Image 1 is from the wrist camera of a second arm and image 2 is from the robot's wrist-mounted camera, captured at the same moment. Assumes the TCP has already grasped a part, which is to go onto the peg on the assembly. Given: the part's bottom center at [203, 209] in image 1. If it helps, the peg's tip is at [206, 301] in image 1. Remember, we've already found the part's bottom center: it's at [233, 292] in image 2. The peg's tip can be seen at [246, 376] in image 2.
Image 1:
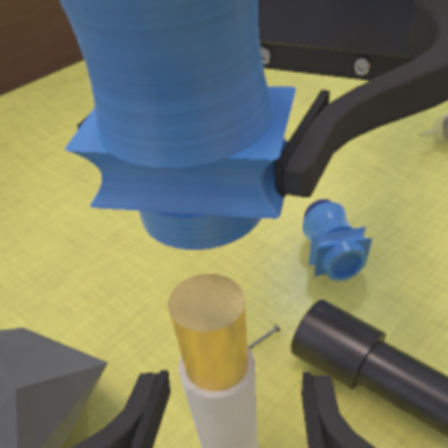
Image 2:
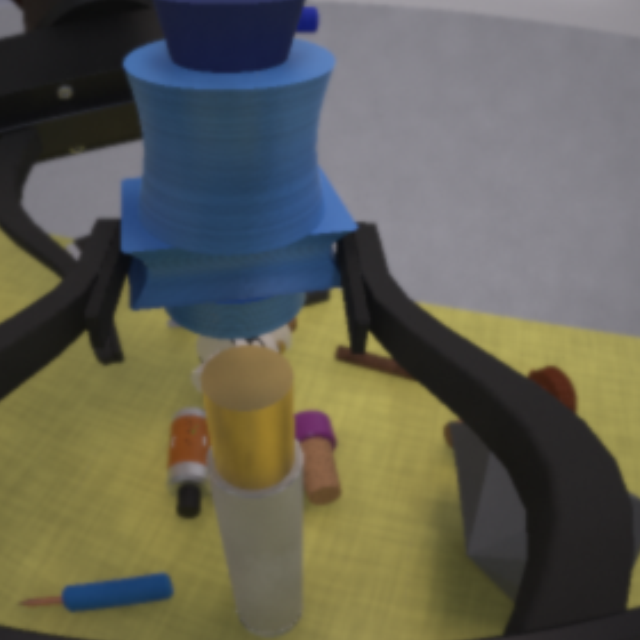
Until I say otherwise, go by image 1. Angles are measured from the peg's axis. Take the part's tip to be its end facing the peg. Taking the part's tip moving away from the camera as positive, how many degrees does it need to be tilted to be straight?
2°
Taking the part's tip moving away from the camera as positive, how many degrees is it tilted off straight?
-2°
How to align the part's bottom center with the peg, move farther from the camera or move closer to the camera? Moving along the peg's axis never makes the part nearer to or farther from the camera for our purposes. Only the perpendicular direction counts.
closer
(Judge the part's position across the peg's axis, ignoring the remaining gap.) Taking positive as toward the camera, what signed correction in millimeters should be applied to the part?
+3 mm
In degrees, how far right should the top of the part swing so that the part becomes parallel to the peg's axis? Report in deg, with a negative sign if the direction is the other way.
+3
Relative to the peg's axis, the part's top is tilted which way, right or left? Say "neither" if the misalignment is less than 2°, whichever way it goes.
left
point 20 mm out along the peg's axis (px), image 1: [197, 245]
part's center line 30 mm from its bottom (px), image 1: [175, 62]
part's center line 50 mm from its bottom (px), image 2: [229, 45]
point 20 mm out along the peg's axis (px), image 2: [241, 311]
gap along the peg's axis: 28 mm
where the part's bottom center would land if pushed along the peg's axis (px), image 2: [242, 388]
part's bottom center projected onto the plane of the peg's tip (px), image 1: [215, 292]
